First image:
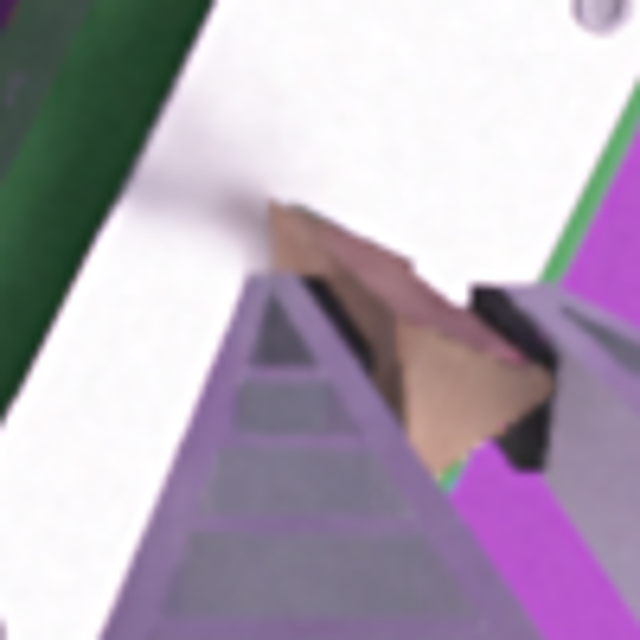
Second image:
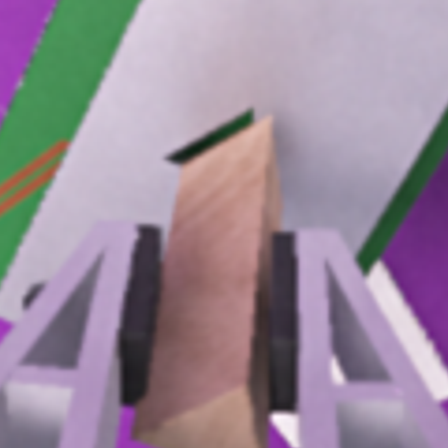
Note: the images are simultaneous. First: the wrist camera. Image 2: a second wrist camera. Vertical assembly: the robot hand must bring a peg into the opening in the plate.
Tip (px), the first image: [314, 262]
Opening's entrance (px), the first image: [338, 268]
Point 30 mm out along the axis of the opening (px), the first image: [424, 357]
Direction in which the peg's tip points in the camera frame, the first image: [-0.04, -0.06, 1.00]
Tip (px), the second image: [244, 162]
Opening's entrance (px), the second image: [225, 156]
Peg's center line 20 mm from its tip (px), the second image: [232, 268]
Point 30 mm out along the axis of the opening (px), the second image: [206, 321]
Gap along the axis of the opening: 0.2 mm
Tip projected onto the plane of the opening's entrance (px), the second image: [245, 161]
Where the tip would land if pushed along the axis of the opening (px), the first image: [313, 261]

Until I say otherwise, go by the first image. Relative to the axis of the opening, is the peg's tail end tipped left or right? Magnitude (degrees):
1° right

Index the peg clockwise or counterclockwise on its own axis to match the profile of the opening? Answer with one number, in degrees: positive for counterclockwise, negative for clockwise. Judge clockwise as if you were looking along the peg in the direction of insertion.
-1

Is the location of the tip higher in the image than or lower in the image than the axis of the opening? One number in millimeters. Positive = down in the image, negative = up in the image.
-0.6

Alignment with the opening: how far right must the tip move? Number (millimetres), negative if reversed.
2.1

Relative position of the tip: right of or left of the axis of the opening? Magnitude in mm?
2.1 mm left
